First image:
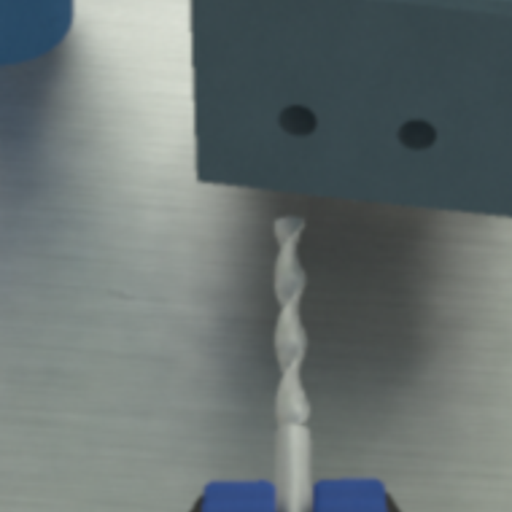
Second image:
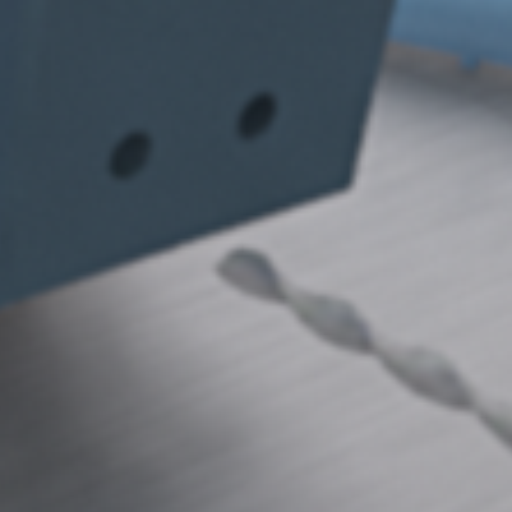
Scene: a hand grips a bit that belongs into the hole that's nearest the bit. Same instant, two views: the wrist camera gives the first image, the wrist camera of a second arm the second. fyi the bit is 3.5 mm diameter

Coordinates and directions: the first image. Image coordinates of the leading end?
[289, 222]

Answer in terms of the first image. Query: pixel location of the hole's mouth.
[297, 121]

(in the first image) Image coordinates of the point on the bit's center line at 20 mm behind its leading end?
[291, 361]

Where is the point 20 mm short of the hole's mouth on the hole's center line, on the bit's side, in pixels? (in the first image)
[281, 248]

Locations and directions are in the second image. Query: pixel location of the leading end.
[229, 259]

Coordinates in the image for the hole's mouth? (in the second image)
[130, 155]

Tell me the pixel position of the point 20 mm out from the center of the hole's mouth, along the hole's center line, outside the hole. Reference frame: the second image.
[297, 268]

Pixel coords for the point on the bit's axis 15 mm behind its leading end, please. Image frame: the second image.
[379, 346]

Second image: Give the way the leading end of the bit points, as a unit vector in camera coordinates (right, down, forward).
[-0.60, -0.47, 0.65]

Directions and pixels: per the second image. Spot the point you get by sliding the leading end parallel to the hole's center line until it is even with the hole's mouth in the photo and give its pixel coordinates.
[127, 188]

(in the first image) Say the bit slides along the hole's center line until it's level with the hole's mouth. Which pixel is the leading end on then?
[298, 143]

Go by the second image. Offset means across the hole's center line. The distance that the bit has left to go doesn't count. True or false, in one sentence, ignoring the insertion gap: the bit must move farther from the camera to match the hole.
False, it must not move farther from the camera.

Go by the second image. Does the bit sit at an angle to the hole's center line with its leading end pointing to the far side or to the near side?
Near side

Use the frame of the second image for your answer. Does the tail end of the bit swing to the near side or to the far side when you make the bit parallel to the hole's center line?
Near side

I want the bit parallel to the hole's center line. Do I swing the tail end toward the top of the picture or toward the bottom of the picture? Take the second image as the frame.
Down

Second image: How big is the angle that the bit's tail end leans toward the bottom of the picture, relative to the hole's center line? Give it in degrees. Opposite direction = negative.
-4.2
